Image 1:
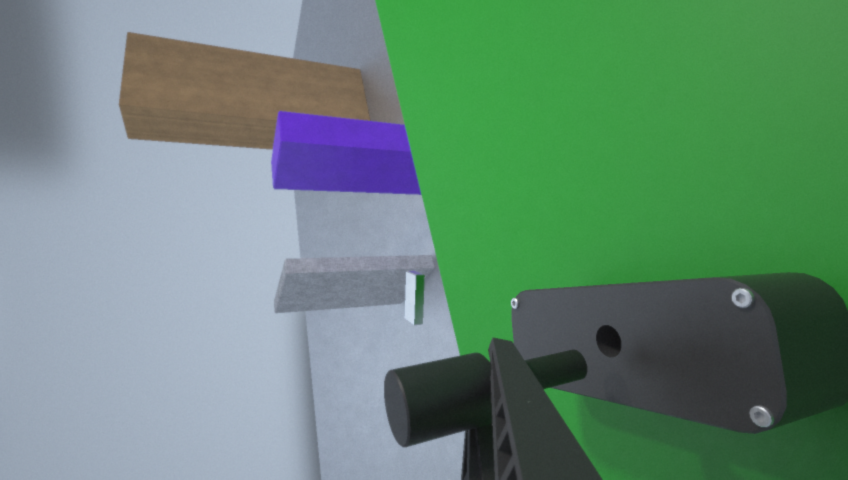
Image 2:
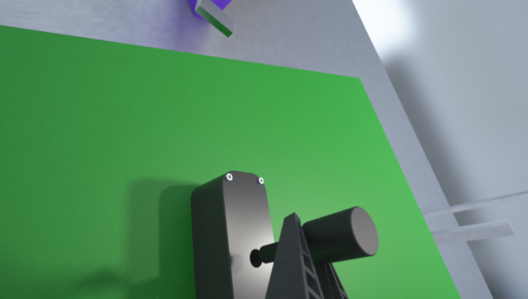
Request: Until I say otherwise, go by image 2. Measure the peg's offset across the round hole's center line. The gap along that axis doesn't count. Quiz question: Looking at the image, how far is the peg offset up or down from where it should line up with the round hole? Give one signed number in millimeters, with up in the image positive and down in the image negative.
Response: +1 mm
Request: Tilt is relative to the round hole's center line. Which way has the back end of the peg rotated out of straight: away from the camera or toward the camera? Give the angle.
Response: Toward the camera, 4°
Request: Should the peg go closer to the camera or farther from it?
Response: Farther
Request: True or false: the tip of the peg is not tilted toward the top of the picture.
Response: True
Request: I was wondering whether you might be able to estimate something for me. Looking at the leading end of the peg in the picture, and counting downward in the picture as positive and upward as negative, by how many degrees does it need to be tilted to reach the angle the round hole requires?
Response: -3°
